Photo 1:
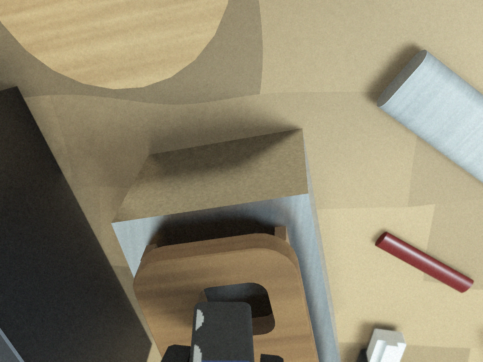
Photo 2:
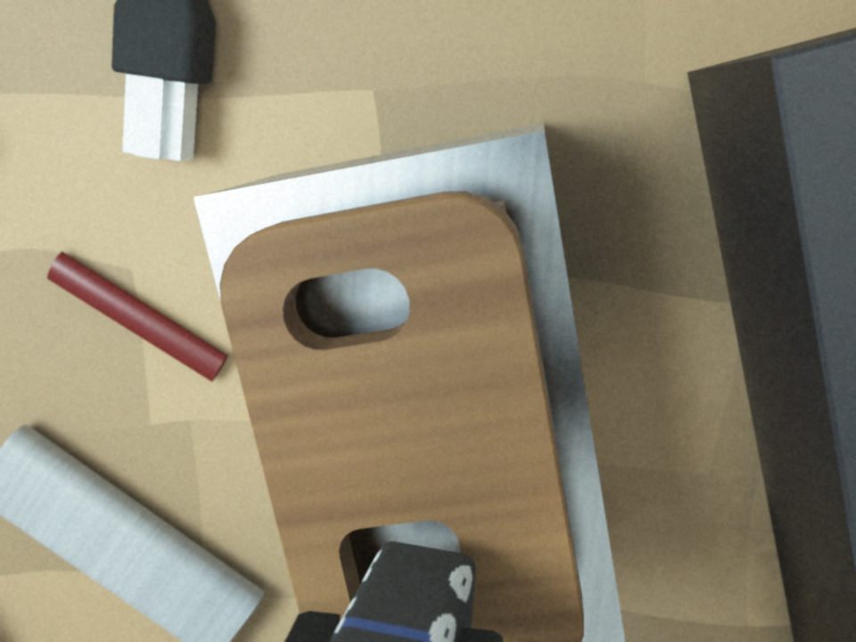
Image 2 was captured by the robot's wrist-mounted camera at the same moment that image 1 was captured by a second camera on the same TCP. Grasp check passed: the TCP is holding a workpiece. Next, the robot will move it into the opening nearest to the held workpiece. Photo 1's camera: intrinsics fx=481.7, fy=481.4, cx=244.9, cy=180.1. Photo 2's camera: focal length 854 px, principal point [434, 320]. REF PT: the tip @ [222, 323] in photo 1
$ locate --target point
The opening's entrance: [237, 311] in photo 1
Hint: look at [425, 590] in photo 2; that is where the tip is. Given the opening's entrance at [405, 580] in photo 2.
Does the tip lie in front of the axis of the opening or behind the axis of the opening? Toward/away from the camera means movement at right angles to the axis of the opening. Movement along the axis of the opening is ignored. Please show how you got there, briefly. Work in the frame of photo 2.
Photo 2: tip at [425, 590], opening at [405, 580]
Photo 1: tip at [222, 323], opening at [237, 311]
Let g be the gap along the axis, d the offset away from photo 2's camera, and s the offset to the right in photo 2
s ≈ 3.3 mm
In photo 2 it looks 0.6 mm out along the axis: 0.54 g + 0.84 d - 0.02 s = 0.6
In photo 1 it looks 3.3 mm out along the axis: 0.7 g - 0.71 d - 0.08 s = 3.3
Solving: g = 3.6 mm, d = -1.5 mm
Final answer: In front

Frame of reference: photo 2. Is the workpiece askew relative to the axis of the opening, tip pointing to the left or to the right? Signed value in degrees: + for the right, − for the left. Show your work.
Tip at [425, 590]
10 mm back along its center line: [408, 631]
If it were straight, that would be at [415, 630]
The difference has a component of 6.9 px to the left
At about 7.33 px/mm, that's 6.9 / 7.33 = 0.9 mm
Its back end leans asin(0.9 / 10) = 5° that way, so its tip points to the right
Final answer: 5

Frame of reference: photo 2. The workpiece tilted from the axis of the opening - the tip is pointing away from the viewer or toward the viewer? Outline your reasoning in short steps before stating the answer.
Tip at [425, 590]
10 mm back along its center line: [408, 631]
If it were straight, that would be at [415, 630]
The difference has a component of 3.0 px away from the viewer
At about 6.33 px/mm, that's 3.0 / 6.33 = 0.5 mm
Its back end leans asin(0.5 / 10) = 3° that way, so its tip points toward the viewer
Final answer: Toward

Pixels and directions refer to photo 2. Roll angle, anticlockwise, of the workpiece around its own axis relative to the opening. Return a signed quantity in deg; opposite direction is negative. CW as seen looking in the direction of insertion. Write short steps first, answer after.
Across its tip, its midline runs from [377, 581] to [473, 599]
Matched to the opening, that would run from [378, 592] to [473, 588]
So it's rolled about 15° clockwise
Final answer: -15
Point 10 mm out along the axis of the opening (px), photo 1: [233, 340]
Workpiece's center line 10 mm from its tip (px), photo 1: [221, 353]
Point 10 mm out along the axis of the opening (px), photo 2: [394, 618]
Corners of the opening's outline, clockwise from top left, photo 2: [333, 531], [453, 517], [476, 627], [358, 639]
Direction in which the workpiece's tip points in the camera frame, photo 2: [0.22, -0.27, 0.94]
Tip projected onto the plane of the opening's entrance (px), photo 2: [428, 577]
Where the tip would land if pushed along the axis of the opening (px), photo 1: [223, 313]
